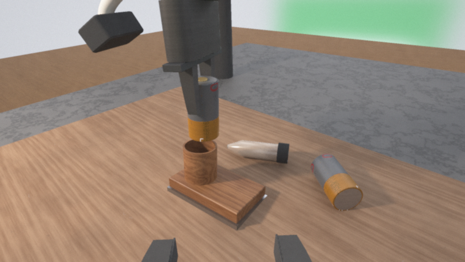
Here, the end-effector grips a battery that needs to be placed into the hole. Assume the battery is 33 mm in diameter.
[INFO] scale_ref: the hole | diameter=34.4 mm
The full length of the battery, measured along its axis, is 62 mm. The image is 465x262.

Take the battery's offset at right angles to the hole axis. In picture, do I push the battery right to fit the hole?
No
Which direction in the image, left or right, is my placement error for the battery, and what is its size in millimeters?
Right, 4.7 mm
